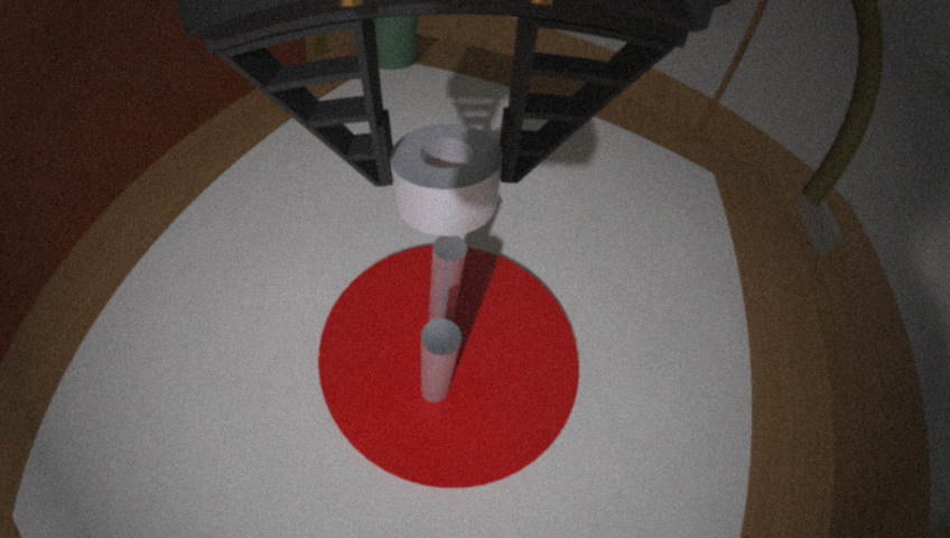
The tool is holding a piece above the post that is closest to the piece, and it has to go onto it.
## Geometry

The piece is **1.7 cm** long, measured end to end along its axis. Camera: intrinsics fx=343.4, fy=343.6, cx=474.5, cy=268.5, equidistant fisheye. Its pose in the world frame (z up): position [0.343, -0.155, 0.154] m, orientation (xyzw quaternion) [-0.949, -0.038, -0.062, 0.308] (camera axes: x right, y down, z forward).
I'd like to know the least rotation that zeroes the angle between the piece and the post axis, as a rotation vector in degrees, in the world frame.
[-1, 5, 0]
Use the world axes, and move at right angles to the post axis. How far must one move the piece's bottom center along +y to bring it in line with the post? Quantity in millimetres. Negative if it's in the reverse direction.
-1.1
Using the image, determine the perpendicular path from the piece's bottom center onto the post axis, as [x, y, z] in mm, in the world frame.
[2.8, -1.1, 0.0]
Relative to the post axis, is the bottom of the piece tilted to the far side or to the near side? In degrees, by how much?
1° to the far side
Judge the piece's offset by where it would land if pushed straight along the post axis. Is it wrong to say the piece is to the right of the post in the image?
Yes
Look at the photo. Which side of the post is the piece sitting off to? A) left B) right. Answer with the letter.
A
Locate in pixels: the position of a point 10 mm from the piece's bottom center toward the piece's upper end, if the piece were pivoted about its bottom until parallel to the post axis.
(450, 173)
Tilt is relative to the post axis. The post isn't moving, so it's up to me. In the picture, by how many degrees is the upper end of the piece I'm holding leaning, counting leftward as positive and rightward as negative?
5°
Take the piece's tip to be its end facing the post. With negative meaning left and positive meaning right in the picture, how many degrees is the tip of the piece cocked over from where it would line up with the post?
5°
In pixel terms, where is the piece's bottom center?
(447, 198)
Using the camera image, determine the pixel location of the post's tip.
(450, 247)
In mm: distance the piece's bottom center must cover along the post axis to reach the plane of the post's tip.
21.3 mm
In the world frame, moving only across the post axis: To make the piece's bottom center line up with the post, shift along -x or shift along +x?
+x
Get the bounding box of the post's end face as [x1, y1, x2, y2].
[433, 234, 466, 260]
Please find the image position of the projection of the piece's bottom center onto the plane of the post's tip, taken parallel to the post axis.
(442, 243)
